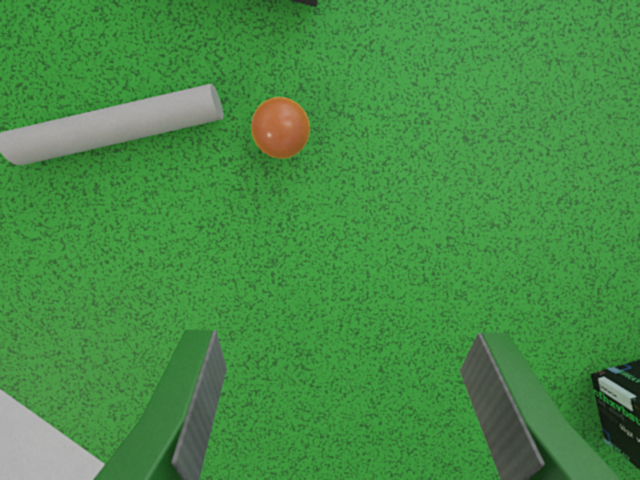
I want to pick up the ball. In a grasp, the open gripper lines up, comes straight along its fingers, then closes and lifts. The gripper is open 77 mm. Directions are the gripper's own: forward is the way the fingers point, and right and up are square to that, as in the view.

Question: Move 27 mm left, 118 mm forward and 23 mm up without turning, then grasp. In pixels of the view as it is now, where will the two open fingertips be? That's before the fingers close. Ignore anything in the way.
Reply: (217, 142) and (354, 145)

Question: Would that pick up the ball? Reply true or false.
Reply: true

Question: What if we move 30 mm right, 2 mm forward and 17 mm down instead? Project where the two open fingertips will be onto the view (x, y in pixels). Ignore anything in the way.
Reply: (318, 375) and (538, 377)

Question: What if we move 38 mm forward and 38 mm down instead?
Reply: (254, 329) and (415, 331)

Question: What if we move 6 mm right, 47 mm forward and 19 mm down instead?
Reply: (266, 285) and (431, 287)

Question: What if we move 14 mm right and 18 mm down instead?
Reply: (272, 382) and (492, 384)

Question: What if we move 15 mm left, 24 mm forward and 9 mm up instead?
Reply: (191, 276) and (407, 278)

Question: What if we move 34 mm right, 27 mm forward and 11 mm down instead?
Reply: (327, 308) and (517, 310)

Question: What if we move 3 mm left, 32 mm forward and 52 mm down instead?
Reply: (248, 357) and (406, 358)

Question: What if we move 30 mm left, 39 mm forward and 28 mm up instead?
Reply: (152, 207) and (368, 210)
